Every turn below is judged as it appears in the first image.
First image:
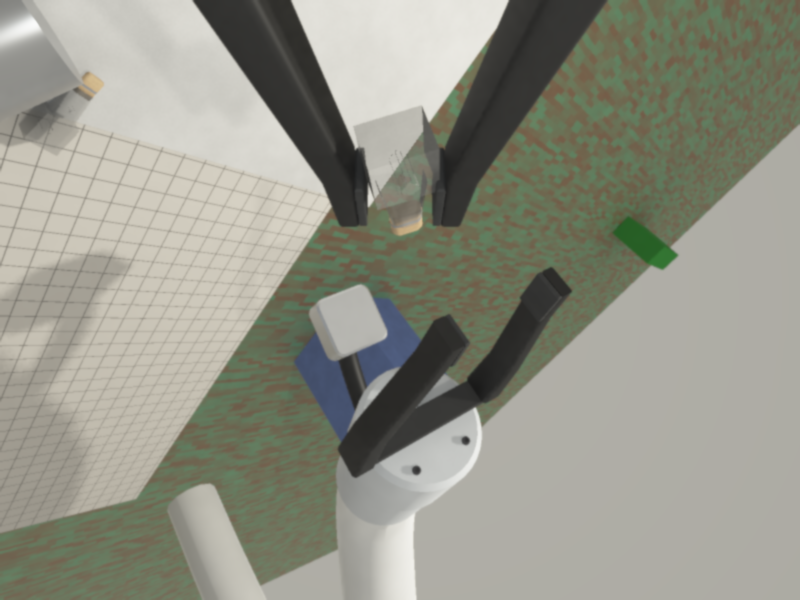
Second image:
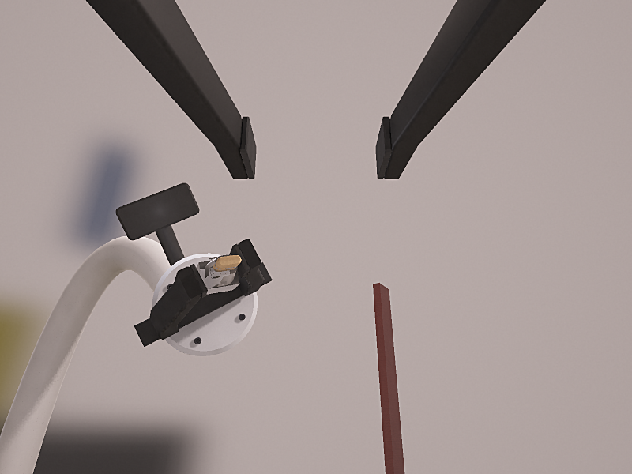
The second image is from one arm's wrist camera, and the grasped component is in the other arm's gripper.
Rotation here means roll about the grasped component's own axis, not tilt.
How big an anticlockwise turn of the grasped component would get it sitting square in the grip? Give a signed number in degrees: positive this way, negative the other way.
-17
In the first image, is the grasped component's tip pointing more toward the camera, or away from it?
Away
